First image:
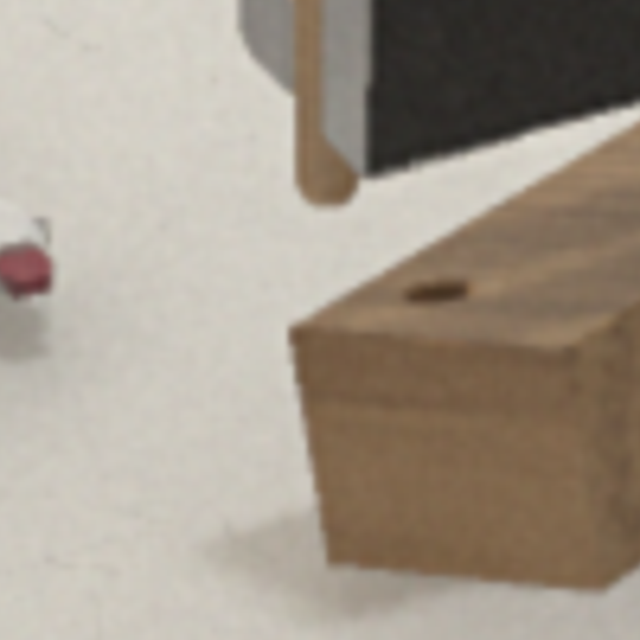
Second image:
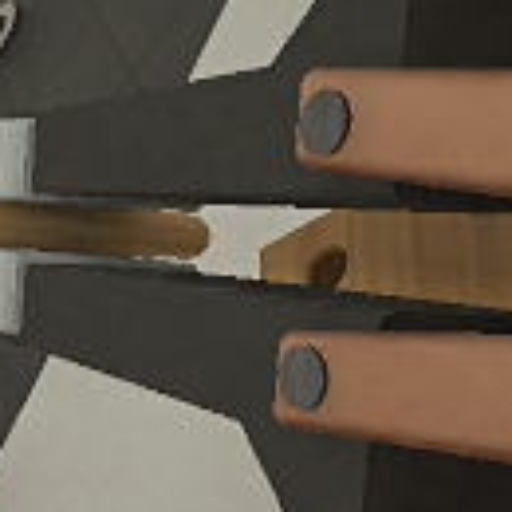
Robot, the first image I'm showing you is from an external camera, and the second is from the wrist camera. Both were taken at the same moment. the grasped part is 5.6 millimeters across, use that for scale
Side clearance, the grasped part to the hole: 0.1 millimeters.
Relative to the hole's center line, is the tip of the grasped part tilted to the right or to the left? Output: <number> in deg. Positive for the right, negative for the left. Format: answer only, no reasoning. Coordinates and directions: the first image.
-7.6

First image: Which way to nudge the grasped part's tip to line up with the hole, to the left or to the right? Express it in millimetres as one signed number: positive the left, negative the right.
-8.0

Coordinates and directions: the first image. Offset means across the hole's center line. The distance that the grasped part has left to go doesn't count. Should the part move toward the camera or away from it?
away

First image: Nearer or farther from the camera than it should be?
nearer

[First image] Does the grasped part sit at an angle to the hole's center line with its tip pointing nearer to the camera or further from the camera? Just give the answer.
further

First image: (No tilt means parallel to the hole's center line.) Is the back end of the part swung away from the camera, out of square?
No

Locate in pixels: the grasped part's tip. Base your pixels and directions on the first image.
[327, 202]

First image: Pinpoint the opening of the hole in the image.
[438, 291]

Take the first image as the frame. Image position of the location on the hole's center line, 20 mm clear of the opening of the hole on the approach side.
[402, 73]

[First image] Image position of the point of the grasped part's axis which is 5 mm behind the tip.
[327, 155]

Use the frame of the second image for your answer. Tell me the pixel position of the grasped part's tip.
[205, 237]

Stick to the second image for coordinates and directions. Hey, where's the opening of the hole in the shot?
[325, 270]

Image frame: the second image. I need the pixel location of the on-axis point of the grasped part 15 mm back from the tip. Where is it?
[98, 230]

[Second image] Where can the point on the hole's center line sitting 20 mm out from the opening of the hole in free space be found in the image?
[196, 202]

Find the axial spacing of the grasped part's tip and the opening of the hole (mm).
10.9

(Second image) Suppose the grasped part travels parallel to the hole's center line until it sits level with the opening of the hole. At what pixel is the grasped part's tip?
[271, 271]

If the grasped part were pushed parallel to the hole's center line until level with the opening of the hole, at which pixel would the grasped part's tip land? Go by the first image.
[347, 321]

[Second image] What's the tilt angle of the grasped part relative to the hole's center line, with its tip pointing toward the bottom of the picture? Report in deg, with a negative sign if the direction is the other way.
-19.5

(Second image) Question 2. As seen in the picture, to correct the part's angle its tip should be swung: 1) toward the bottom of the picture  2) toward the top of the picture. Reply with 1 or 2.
1
